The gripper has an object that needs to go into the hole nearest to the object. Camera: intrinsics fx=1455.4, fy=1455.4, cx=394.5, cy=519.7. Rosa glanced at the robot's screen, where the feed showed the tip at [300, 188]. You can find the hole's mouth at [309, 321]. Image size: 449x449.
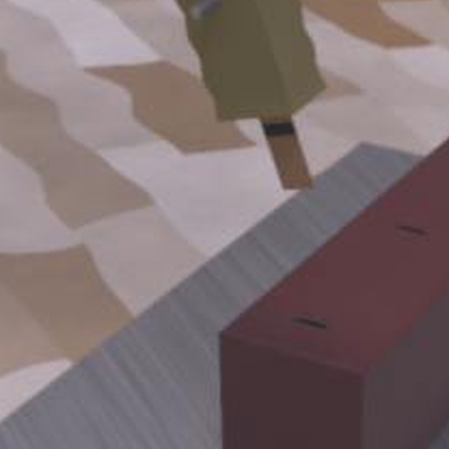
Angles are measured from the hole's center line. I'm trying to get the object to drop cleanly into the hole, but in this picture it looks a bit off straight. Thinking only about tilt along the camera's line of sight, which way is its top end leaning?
Away from the camera

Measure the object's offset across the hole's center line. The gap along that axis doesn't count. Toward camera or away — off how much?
1.9 mm toward the camera.

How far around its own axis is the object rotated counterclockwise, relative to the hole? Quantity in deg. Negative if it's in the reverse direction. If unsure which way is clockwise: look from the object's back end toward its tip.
-3

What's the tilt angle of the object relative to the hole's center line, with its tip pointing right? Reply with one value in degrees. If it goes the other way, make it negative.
18

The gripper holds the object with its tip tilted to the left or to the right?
The tip is tilted to the right.
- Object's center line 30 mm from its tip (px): [246, 27]
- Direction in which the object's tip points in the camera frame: [0.27, 0.80, 0.54]
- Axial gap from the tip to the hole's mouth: 28.9 mm
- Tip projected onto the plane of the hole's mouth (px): [299, 326]
